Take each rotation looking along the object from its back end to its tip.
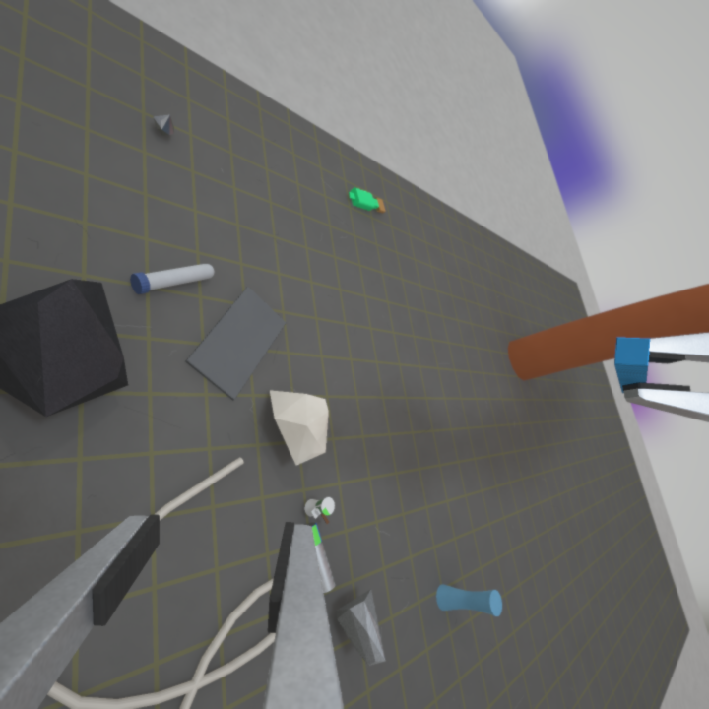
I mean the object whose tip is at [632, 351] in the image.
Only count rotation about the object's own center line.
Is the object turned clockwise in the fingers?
No

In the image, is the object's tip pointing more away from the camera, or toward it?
Toward
